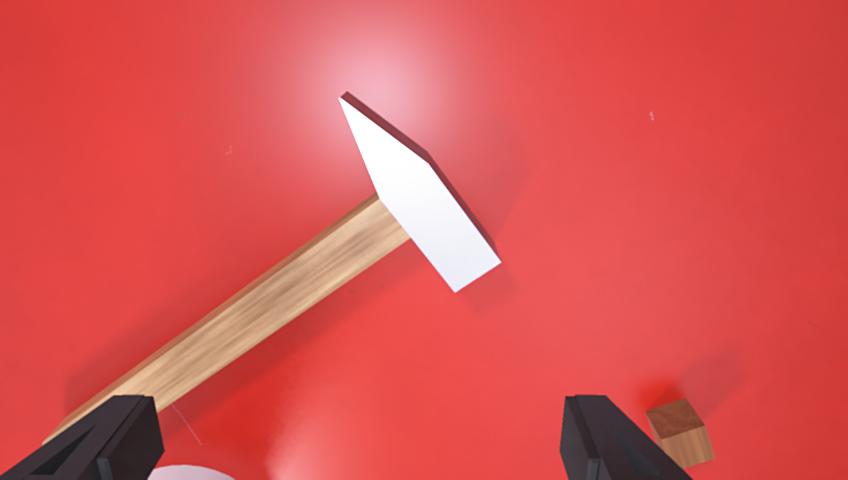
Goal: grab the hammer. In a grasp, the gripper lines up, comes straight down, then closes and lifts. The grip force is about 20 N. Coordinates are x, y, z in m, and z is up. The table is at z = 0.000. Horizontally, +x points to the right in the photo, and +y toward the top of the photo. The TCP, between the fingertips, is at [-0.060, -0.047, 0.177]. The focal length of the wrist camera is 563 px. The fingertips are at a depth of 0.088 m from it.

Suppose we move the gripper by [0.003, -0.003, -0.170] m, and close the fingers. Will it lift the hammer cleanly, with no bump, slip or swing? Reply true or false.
true
